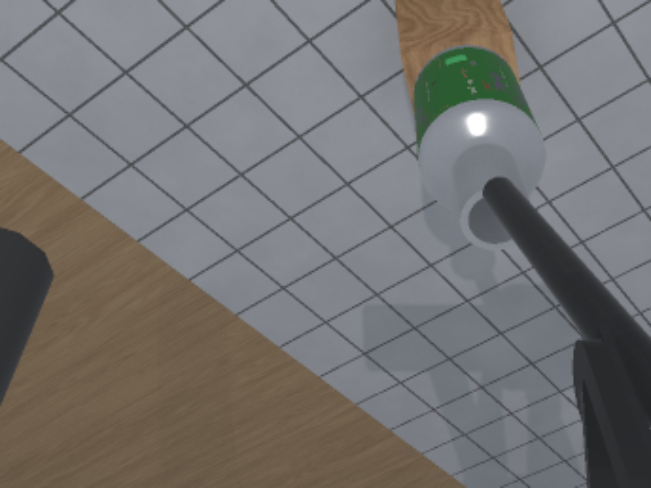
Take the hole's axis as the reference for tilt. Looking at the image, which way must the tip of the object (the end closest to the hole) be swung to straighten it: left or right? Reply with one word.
right

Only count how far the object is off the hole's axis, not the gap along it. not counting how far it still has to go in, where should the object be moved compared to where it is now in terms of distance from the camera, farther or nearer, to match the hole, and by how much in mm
farther, 15 mm

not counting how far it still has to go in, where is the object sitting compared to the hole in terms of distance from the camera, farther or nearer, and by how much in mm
nearer, 15 mm

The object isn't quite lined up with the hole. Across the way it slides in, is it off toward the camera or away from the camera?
toward

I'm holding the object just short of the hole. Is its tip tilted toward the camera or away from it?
Away from the camera.

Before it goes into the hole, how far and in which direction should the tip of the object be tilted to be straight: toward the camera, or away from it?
8° toward the camera

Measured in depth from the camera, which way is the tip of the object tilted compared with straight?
Away from the camera
